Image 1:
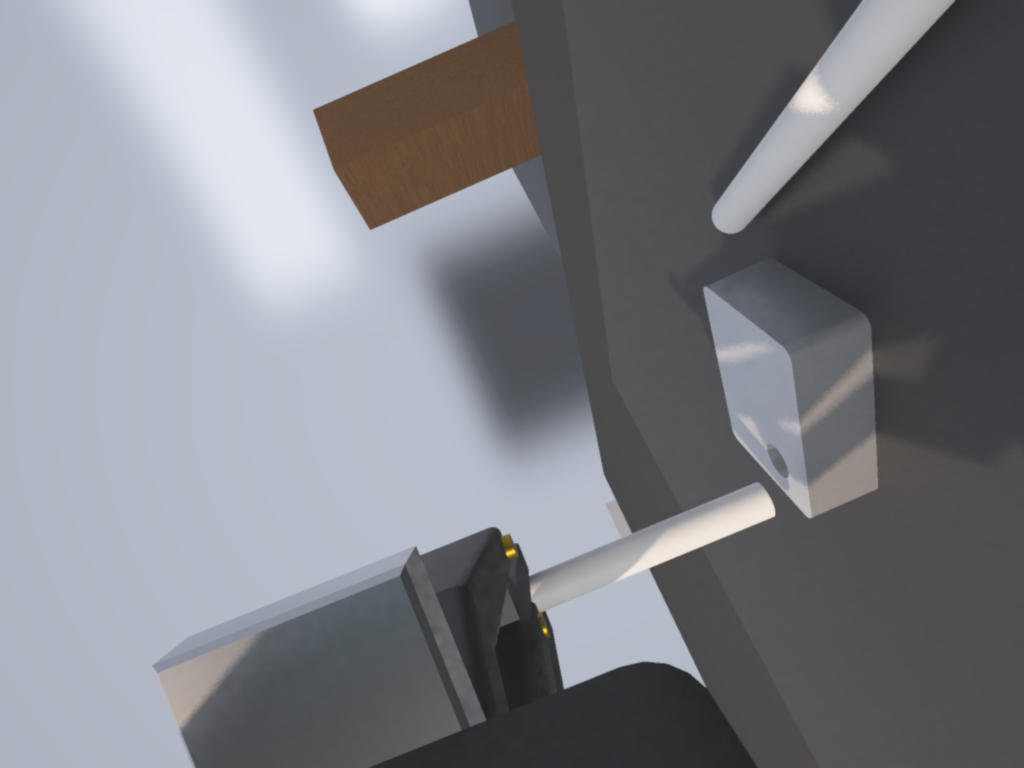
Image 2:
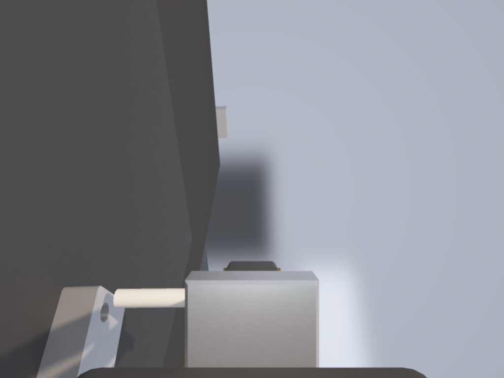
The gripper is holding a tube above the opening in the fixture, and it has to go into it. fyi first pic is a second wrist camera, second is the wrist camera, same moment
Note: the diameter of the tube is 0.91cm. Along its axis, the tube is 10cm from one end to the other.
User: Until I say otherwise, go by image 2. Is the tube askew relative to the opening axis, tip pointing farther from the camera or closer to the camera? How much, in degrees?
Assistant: 0°
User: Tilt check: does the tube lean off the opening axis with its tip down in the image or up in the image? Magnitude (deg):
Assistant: Up, 1°
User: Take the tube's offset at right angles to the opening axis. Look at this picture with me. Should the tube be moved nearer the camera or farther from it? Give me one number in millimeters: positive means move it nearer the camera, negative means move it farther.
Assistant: -3.3 mm
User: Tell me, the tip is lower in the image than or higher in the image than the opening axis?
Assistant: Higher
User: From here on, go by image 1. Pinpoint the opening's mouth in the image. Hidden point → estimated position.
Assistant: [777, 460]
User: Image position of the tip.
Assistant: [764, 499]
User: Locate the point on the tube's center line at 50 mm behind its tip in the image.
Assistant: [580, 575]
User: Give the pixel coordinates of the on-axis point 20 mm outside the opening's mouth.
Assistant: [705, 492]
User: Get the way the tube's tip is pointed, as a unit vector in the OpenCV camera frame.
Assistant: [0.92, -0.38, 0.00]
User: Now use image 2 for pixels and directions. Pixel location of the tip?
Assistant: [117, 298]
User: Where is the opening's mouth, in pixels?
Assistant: [104, 312]
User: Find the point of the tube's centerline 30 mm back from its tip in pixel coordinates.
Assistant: [176, 297]
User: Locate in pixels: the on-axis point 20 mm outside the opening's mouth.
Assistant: [143, 311]
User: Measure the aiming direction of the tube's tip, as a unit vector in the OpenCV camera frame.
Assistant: [-1.00, 0.01, 0.00]
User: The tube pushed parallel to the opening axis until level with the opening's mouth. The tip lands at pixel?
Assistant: [103, 298]
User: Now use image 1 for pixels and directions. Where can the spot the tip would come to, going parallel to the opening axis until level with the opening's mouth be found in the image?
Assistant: [790, 487]
